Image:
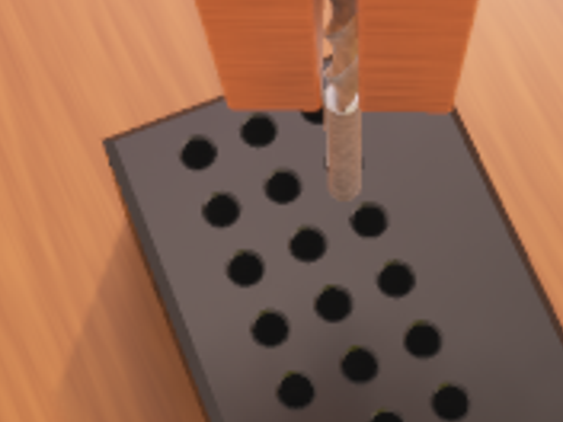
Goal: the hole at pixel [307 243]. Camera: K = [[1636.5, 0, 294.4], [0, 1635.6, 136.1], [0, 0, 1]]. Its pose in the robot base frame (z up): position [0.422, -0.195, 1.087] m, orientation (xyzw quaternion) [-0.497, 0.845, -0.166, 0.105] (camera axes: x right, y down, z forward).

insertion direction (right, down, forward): [0.01, 0.38, 0.92]
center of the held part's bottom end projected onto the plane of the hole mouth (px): (340, 272)
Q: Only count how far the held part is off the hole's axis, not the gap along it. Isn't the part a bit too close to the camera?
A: Yes
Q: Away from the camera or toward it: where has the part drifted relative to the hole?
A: Toward it
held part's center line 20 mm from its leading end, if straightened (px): (347, 121)
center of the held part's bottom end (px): (344, 187)
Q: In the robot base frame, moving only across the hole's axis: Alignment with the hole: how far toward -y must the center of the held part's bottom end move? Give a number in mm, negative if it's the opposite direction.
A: -2.0
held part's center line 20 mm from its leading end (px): (343, 124)
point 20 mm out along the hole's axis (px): (306, 193)
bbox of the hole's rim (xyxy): [290, 228, 324, 259]
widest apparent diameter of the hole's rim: 34 px
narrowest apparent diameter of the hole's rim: 32 px
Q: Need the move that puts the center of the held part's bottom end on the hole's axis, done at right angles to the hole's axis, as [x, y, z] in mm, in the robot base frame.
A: [5.8, 2.0, 0.0]
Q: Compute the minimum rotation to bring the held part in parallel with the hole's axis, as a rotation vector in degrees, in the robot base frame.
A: [2, 0, 0]
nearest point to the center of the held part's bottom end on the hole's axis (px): (306, 155)
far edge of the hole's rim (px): (308, 228)
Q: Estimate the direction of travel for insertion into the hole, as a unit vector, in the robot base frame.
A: [0.00, 0.00, -1.00]
